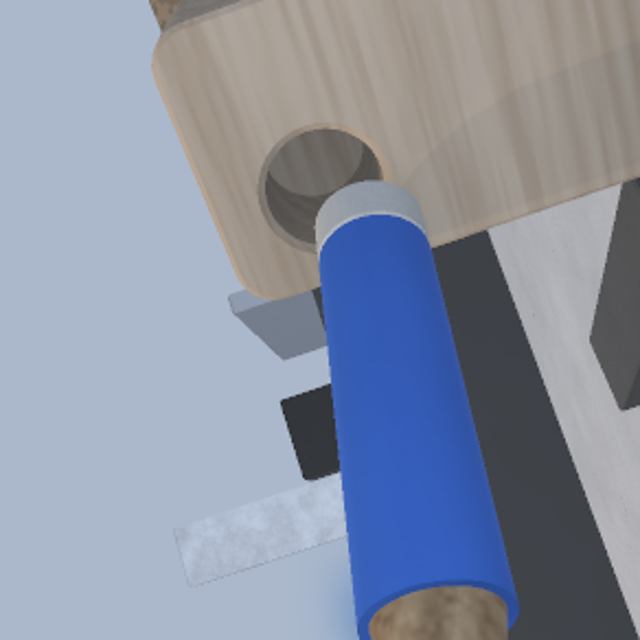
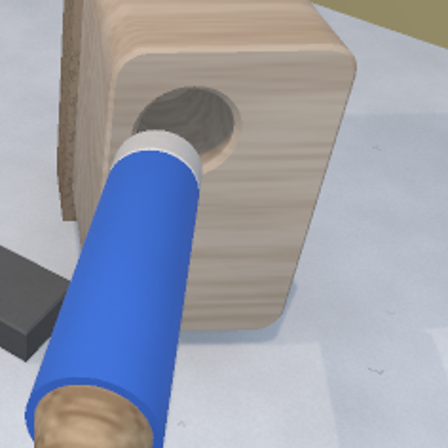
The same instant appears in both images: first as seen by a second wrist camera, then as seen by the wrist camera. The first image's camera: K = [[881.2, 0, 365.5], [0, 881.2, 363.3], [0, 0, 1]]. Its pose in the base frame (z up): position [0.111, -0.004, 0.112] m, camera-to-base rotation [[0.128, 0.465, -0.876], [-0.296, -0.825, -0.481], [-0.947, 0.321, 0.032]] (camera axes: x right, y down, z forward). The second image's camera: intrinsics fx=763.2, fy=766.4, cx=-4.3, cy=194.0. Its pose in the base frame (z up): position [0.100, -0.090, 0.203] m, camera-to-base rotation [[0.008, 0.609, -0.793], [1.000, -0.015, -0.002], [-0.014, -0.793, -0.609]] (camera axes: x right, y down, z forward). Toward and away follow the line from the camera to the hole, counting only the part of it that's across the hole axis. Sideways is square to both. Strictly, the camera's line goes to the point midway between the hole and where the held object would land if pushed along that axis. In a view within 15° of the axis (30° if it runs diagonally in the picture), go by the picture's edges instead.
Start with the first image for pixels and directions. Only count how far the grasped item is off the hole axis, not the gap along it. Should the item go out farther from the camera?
No

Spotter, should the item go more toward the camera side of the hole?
Yes

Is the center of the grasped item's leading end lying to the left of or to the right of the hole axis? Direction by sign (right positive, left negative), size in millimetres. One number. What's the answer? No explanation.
5

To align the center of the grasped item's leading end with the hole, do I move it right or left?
left

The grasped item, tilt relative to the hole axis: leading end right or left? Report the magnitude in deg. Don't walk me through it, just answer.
7 degrees right

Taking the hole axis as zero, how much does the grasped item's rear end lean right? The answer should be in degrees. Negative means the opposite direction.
-7

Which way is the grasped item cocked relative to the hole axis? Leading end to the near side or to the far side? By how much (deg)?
17 degrees to the near side

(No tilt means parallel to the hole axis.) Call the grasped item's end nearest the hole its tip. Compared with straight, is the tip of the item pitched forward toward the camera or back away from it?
The tip is pitched forward toward the camera.

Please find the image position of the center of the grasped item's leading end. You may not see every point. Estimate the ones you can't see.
(368, 222)

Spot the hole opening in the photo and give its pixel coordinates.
(325, 190)

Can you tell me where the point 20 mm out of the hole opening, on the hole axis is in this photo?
(337, 229)

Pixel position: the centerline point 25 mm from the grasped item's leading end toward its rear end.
(386, 324)

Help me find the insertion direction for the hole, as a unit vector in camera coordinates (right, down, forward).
[-0.13, -0.46, 0.88]

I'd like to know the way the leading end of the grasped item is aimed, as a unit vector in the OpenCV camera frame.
[-0.10, -0.72, 0.69]

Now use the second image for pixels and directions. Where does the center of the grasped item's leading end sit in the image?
(157, 167)

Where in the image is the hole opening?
(186, 134)

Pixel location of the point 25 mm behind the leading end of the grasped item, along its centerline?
(141, 232)

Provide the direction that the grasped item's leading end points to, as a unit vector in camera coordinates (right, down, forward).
[0.29, -0.50, 0.82]

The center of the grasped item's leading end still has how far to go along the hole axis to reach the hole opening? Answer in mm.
5 mm

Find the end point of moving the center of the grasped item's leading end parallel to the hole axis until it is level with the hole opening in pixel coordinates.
(153, 155)

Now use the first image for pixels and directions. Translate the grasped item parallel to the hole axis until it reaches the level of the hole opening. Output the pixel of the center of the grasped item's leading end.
(365, 214)

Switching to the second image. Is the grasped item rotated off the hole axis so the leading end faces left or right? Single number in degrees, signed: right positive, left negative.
13

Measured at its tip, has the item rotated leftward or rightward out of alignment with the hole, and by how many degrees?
Rightward, 13°

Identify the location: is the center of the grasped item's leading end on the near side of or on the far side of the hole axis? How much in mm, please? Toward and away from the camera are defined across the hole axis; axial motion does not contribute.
2 mm to the far side

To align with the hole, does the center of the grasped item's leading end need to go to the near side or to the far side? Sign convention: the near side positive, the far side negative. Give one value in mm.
2
